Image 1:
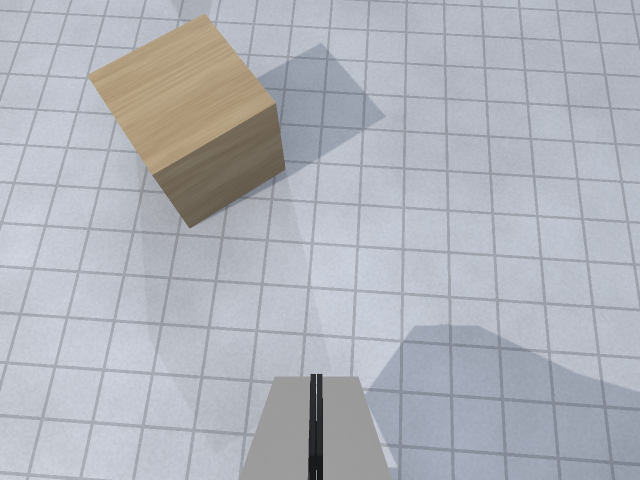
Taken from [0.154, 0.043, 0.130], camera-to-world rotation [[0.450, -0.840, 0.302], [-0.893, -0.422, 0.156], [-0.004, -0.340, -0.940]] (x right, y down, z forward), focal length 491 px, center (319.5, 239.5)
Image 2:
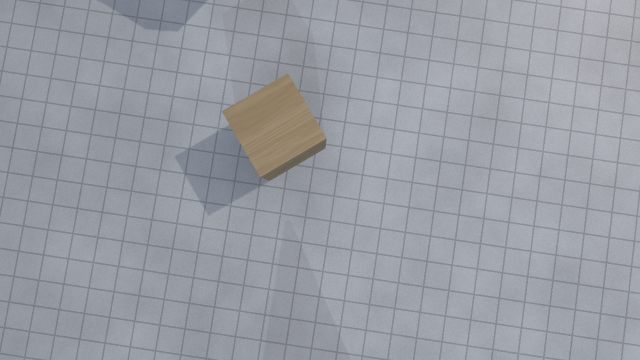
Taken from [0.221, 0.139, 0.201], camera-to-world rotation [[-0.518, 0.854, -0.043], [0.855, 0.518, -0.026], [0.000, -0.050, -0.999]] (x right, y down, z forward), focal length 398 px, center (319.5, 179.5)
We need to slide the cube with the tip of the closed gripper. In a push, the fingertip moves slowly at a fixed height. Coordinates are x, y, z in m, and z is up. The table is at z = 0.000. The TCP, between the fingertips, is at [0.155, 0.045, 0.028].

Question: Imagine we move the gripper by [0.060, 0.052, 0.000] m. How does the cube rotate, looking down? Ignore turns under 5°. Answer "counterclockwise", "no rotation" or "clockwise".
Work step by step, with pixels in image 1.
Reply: The push goes from [316, 404] to [241, 80].
In image 1, it goes mostly up.
The center of mass is at [196, 127]. Projected to the push's height, it's at [185, 101].
The push's line passes right of the center of mass.
Pushing up, right of the center of mass, turns it counterclockwise.
Answer: counterclockwise

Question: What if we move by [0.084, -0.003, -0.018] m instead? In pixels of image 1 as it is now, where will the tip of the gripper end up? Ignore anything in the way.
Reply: [462, 131]

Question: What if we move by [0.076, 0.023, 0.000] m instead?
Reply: [373, 76]
